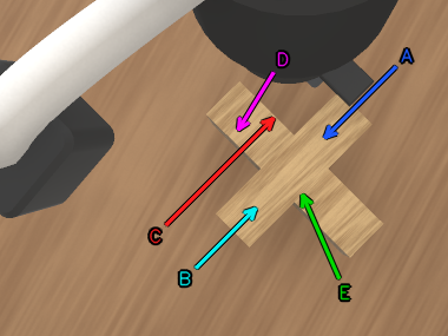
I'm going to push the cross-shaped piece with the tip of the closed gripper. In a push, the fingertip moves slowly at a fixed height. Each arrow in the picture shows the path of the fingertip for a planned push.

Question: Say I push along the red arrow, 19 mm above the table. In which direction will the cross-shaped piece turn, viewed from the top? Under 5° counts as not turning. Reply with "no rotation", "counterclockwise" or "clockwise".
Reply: clockwise
